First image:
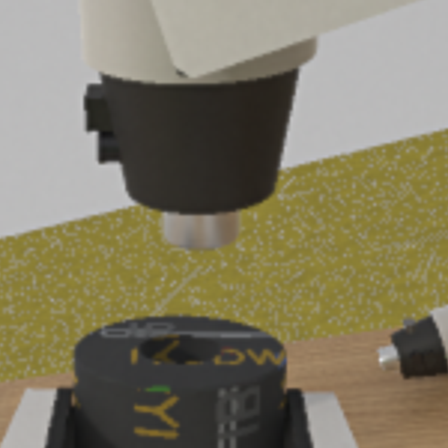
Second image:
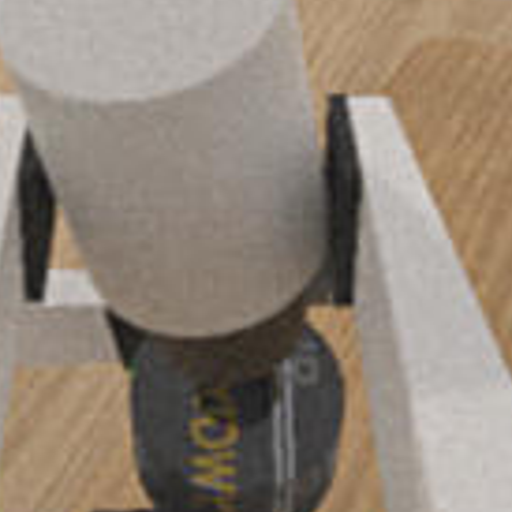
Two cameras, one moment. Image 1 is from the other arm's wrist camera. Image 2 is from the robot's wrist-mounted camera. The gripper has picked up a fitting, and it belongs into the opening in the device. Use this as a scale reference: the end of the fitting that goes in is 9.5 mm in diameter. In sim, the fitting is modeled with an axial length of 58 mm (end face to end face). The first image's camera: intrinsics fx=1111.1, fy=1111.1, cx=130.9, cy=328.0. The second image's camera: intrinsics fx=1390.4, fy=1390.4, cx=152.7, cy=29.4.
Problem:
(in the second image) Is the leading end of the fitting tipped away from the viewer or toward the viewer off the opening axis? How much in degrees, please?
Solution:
Toward, 1.4°
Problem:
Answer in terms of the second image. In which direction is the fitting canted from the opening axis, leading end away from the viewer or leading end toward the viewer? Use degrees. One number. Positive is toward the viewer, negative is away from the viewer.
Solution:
+1.4
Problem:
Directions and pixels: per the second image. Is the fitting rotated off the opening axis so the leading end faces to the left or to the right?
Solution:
Right
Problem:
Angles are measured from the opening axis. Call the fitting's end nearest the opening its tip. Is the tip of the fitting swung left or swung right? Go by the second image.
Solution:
It's swung right.
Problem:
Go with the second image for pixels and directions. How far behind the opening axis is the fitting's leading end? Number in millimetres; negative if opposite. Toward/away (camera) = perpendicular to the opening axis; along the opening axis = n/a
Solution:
-2.5
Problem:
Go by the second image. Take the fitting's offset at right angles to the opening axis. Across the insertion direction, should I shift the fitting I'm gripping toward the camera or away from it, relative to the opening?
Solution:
I should shift it away from the camera.
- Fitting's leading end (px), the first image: [201, 234]
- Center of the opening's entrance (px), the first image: [180, 348]
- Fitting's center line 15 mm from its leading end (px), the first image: [199, 117]
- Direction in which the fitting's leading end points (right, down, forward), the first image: [0.04, 0.88, 0.48]
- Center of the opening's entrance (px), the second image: [237, 388]
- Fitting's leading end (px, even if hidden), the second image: [237, 343]
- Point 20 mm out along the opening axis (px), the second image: [239, 303]
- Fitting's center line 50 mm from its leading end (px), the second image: [156, 52]
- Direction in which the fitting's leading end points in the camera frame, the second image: [0.19, 0.69, 0.69]
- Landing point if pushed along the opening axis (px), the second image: [235, 406]
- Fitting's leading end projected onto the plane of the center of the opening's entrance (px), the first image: [199, 349]
